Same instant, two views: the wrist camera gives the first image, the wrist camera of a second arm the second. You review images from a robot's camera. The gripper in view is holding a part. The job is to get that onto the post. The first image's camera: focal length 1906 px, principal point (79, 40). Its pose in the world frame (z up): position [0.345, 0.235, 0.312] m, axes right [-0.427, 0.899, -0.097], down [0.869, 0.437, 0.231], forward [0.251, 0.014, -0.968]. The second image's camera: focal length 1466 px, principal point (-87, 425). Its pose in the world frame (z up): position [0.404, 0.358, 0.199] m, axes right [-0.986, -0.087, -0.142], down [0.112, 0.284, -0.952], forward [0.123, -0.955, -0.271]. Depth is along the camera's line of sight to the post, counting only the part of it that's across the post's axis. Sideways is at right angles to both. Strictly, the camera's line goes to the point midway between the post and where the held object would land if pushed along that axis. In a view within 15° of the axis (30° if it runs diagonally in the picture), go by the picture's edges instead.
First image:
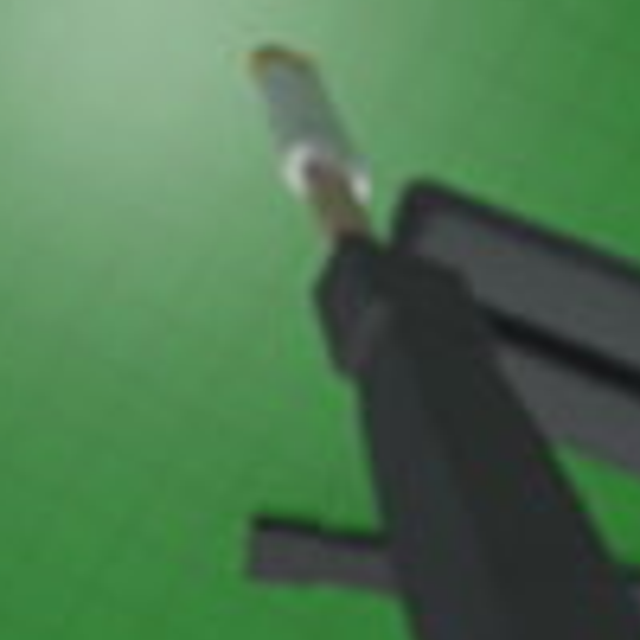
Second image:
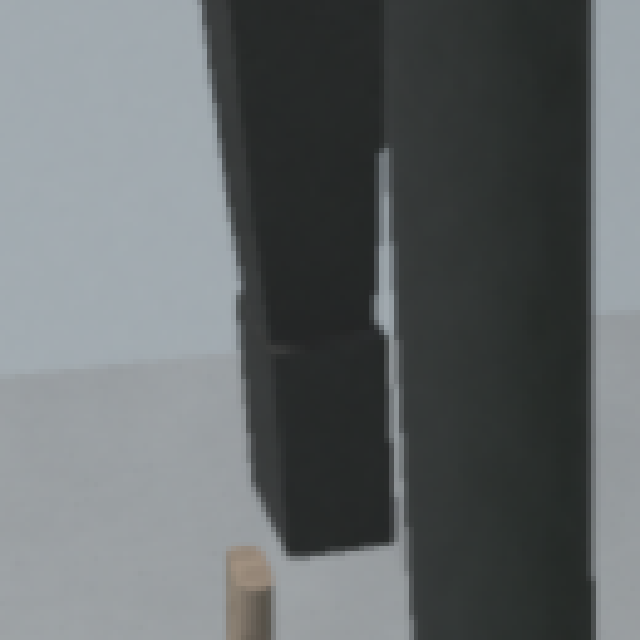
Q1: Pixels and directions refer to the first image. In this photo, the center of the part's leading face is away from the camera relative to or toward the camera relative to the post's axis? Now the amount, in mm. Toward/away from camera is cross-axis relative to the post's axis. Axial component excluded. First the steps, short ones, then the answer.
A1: The first image: leading end at (386, 282), post at (393, 344)
The second image: leading end at (320, 513), post at (250, 566)
Let g be the gap along the axis, d the offset away from the first image's camera, and s the offset to the right in the first image
s ≈ 1.4 mm
In the first image it looks -4.7 mm out along the axis: 0.33 g + 0.94 d - 0.01 s = -4.7
In the second image it looks 3.6 mm out along the axis: 0.92 g - 0.33 d - 0.22 s = 3.6
Solving: g = 2.2 mm, d = -5.8 mm
=> Toward, 5.8 mm
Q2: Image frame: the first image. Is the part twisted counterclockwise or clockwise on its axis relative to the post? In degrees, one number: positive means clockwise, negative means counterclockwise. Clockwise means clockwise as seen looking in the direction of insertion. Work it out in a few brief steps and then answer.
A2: Across its leading end, its midline runs from (324, 260) to (447, 305)
Matched to the post, that would run from (326, 256) to (445, 309)
So it's rolled about 4° counterclockwise
=> -4
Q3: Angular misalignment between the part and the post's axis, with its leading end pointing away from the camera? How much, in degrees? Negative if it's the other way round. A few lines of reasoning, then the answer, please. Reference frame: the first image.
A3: If it were straight, the part would be seen about 18° from end-on
It's seen about 27° from end-on
Its rear end leans 27 - 18 = 9° away from the camera, so its leading end points toward the camera
=> -9
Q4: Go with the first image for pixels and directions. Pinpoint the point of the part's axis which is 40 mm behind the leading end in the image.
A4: (498, 561)
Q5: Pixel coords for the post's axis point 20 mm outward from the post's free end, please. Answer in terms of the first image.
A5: (428, 431)
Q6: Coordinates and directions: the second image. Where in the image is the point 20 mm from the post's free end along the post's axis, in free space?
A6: (256, 250)
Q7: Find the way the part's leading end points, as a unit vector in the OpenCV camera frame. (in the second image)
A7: [0.17, 0.90, 0.40]
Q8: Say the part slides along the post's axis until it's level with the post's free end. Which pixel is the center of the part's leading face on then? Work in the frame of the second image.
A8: (319, 544)
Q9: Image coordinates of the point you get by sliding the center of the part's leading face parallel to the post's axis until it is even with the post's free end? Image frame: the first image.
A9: (382, 275)
